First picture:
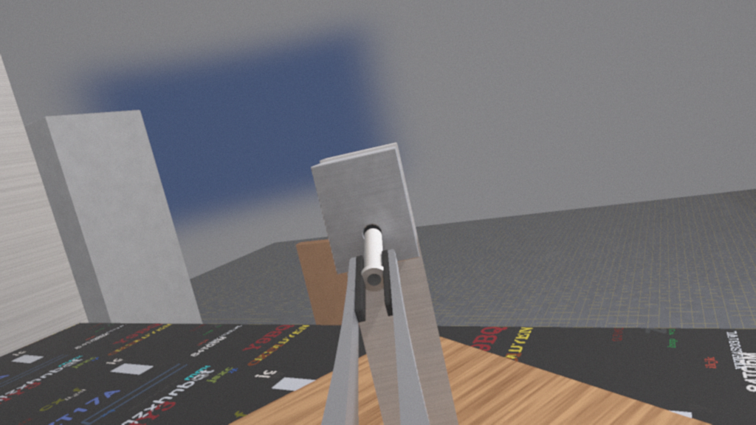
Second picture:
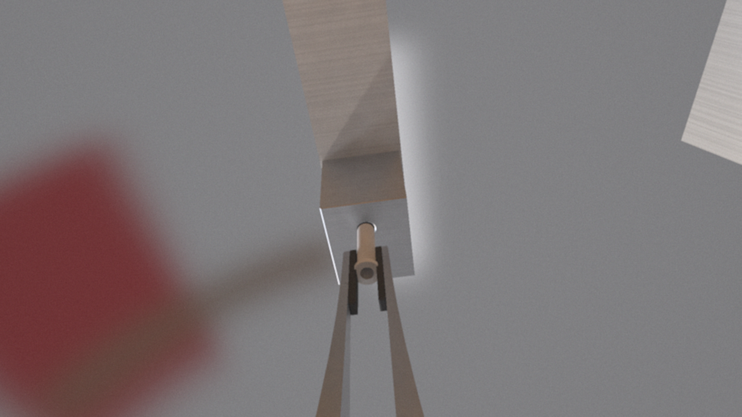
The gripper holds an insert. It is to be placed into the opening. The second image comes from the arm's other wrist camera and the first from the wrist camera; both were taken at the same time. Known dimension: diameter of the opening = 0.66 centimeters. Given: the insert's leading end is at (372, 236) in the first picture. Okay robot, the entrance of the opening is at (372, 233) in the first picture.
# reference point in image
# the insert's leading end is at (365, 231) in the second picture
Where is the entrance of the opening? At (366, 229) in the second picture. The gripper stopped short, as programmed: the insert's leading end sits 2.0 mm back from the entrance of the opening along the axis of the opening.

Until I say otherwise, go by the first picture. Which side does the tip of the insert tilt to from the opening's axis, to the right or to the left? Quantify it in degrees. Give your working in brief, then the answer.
Tip at (372, 236)
20 mm back along its center line: (373, 264)
If it were straight, that would be at (370, 249)
The difference has a component of 3.0 px to the right
At about 3.1 px/mm, that's 3.0 / 3.1 = 1.0 mm
Its rear end leans asin(1.0 / 20) = 3° that way, so its tip points to the left
Answer: 3 degrees left
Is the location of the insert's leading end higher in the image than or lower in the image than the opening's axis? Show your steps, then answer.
Tip at (372, 236), opening at (372, 233)
Gap along the axis ≈ 2.0 mm
Pushed straight in, it lands at (373, 235)
Its miss has a component of 2.1 px toward the bottom of the picture
Scale that way ≈ 2.69 px/mm
Offset = 2.1 / 2.69 = 0.8 mm
Answer: Lower
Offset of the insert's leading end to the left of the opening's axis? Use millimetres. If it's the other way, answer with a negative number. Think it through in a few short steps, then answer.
Tip at (372, 236), opening at (372, 233)
Gap along the axis ≈ 2.0 mm
Pushed straight in, it lands at (373, 235)
Its miss has a component of 0.9 px to the right
Scale that way ≈ 2.74 px/mm
Offset = 0.9 / 2.74 = 0.3 mm
Answer: -0.3
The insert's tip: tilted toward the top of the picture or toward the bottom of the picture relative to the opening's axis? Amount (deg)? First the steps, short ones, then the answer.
Tip at (372, 236)
20 mm back along its center line: (373, 264)
If it were straight, that would be at (370, 249)
The difference has a component of 15.5 px toward the bottom of the picture
At about 3.02 px/mm, that's 15.5 / 3.02 = 5.1 mm
Its rear end leans asin(5.1 / 20) = 15° that way, so its tip points toward the top of the picture
Answer: 15 degrees up
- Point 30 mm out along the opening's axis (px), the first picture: (368, 252)
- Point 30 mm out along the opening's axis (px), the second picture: (370, 290)
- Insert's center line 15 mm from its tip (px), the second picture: (366, 250)
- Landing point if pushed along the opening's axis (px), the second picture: (365, 227)
